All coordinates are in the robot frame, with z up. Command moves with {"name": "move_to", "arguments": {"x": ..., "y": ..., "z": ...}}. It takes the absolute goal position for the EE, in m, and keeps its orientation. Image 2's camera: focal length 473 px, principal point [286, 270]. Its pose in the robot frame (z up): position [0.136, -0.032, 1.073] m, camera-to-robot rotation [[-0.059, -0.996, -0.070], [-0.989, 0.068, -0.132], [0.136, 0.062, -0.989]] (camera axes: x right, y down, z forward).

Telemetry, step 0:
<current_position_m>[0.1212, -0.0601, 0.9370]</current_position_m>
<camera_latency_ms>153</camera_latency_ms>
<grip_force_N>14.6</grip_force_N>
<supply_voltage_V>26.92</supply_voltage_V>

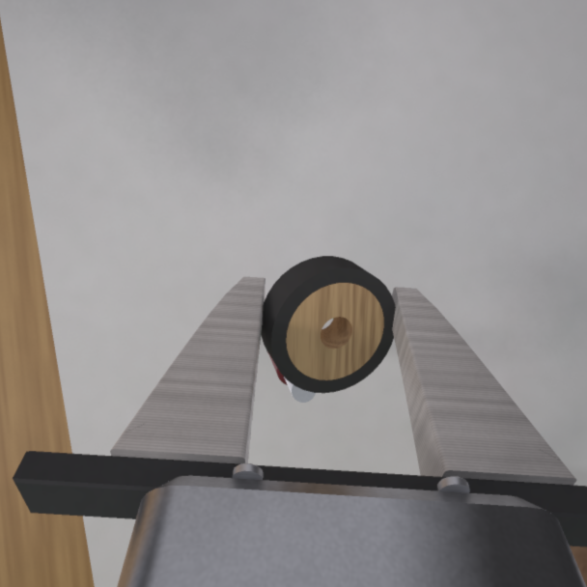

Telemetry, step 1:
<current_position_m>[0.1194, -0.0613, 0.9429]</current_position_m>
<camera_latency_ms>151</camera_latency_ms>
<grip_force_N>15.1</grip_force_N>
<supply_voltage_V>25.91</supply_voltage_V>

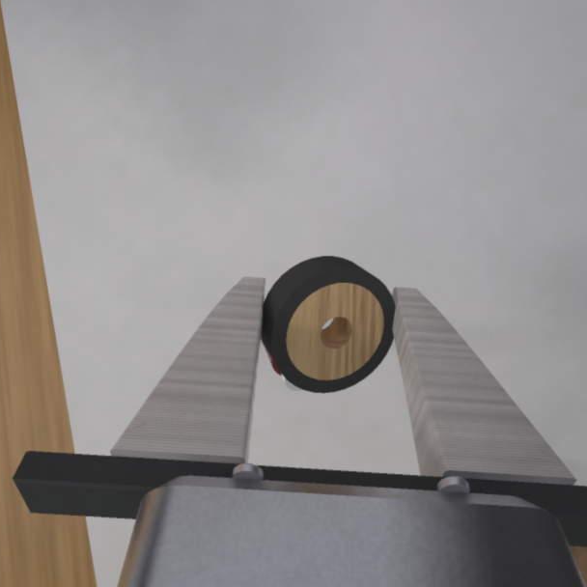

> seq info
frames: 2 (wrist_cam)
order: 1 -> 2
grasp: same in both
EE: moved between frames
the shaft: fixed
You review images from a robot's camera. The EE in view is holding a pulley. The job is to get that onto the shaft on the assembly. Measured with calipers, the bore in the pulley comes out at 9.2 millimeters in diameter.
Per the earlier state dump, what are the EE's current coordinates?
[0.1194, -0.0613, 0.9429]
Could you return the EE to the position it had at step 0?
{"name": "move_to", "arguments": {"x": 0.1212, "y": -0.0601, "z": 0.9370}}
